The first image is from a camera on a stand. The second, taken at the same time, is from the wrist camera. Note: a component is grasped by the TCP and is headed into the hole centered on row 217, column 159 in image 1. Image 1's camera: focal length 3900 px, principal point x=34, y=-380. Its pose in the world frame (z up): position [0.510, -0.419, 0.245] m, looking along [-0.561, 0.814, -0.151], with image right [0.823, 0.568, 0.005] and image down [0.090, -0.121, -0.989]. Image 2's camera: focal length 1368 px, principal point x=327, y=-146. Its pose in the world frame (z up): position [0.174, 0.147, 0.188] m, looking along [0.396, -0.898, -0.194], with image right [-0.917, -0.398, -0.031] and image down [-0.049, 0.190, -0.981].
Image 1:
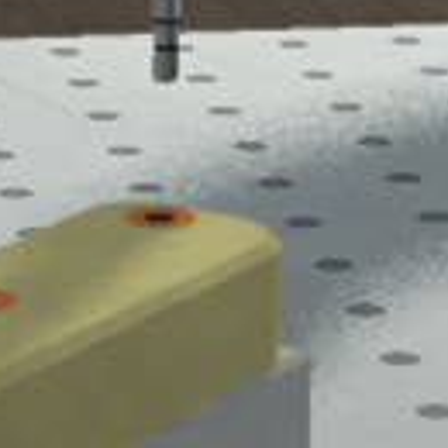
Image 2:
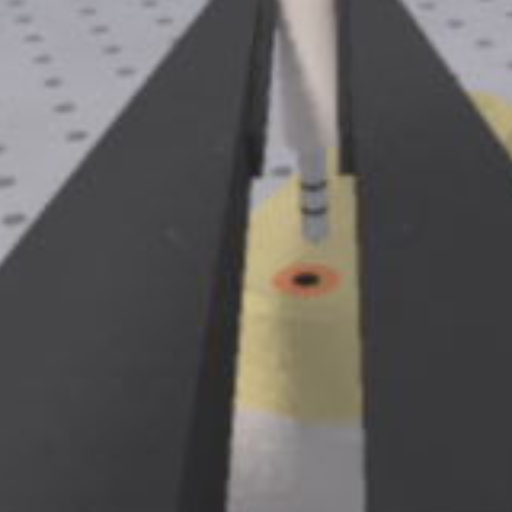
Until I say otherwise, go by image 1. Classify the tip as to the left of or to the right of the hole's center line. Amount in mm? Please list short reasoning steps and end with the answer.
Tip at x=164, y=82, hole at x=159, y=217
Gap along the axis ≈ 13.9 mm
Pushed straight in, it lands at x=163, y=183
Its miss has a component of 4.1 px to the right
Scale that way ≈ 7.66 px/mm
Offset = 4.1 / 7.66 = 0.5 mm
Answer: Right, 0.5 mm
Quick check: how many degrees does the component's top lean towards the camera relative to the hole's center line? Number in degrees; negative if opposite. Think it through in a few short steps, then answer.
Tip at x=164, y=82
10 mm back along its center line: x=167, y=6
If it were straight, that would be at x=165, y=8
The difference has a component of 2.1 px further from the camera
At about 1.88 px/mm, that's 2.1 / 1.88 = 1.1 mm
Its top leans asin(1.1 / 10) = 6° that way, so its tip points nearer to the camera
Answer: -6
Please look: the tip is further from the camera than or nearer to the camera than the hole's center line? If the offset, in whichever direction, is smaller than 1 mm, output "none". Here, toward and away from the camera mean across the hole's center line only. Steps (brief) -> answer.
Image 1: tip at x=164, y=82, hole at x=159, y=217
Image 2: tip at x=315, y=237, hole at x=305, y=280
Let g be the gap along the axis, d the offset away from image 1's camera, and s the offset to the right in image 1
s ≈ 0.5 mm
In image 1 it looks 17.7 mm out along the axis: 0.95 g + 0.3 d = 17.7
In image 2 it looks 5.0 mm out along the axis: 0.88 g - 0.47 d - 0.06 s = 5.0
Solving: g = 13.8 mm, d = 15.2 mm
Answer: Further
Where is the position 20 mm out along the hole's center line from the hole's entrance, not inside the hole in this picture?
x=160, y=67
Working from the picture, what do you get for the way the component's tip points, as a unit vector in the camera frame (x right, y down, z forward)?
[-0.03, 1.00, 0.04]
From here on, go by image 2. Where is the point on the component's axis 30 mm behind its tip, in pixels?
x=306, y=18
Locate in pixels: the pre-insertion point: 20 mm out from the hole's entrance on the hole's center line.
x=300, y=144
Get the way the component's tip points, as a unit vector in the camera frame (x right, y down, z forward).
[0.03, 0.95, 0.30]
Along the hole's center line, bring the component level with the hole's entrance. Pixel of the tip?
x=318, y=338
